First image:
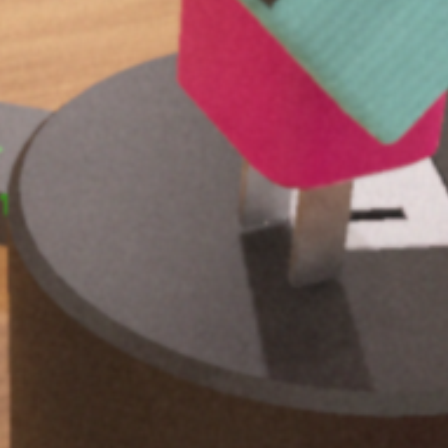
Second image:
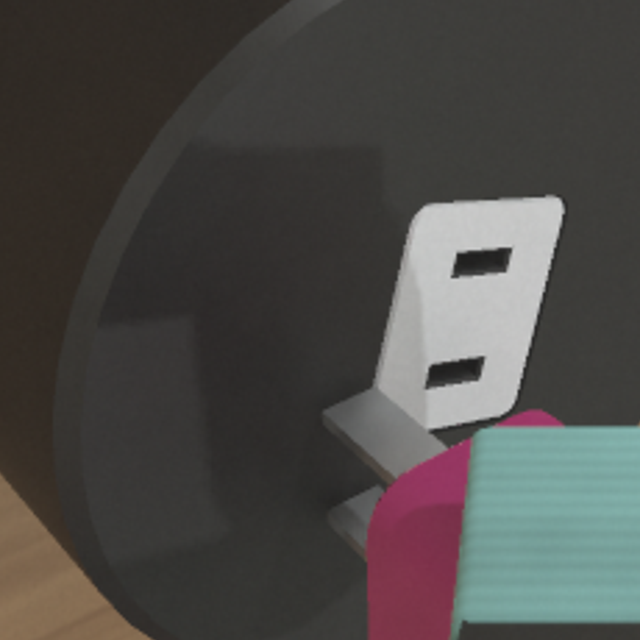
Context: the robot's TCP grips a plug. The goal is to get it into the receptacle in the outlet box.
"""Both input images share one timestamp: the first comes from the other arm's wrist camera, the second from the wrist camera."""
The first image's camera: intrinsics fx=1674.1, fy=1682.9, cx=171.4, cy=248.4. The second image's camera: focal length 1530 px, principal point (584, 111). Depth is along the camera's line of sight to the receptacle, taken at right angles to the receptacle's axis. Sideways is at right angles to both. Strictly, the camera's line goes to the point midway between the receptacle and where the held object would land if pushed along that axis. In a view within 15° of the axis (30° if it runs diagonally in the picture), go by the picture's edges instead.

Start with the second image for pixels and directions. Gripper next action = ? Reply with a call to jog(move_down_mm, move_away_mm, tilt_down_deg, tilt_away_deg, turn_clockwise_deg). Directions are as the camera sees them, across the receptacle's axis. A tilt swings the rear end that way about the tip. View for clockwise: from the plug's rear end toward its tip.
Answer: jog(-18.1, 2.4, -1, -1, 17)
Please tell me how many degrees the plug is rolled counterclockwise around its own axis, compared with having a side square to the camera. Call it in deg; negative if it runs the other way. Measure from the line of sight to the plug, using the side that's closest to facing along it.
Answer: -33
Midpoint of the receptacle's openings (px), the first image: (362, 186)
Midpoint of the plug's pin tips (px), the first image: (288, 250)
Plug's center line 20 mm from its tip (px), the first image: (304, 103)
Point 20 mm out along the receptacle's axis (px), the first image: (381, 43)
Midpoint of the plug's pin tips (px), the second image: (348, 453)
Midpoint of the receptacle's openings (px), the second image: (468, 317)
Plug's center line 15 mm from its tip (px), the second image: (437, 534)
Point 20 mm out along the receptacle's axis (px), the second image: (597, 407)
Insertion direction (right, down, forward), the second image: [-0.67, -0.34, 0.66]
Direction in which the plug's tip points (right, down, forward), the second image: [-0.66, -0.37, 0.65]
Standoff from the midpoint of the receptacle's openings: 0 mm
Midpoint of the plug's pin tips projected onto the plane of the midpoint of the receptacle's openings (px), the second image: (346, 451)
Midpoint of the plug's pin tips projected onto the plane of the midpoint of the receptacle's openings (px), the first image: (288, 252)
